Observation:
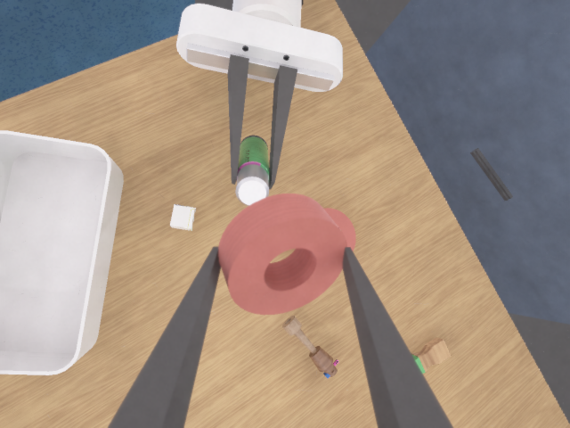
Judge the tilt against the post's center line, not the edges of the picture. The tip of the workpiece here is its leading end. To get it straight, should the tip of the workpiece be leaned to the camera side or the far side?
Lean it 7° to the far side.

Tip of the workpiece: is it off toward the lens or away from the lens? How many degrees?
Toward the lens, 7°

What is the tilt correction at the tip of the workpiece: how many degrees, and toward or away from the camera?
7° away from the camera

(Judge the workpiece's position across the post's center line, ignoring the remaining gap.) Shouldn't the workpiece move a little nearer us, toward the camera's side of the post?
No

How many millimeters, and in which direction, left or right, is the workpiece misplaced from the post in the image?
13.2 mm, right

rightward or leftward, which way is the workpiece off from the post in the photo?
rightward

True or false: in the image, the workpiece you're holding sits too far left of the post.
False

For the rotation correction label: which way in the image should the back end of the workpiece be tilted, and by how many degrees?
Left, 17°

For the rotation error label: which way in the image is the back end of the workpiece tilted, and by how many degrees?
Right, 17°
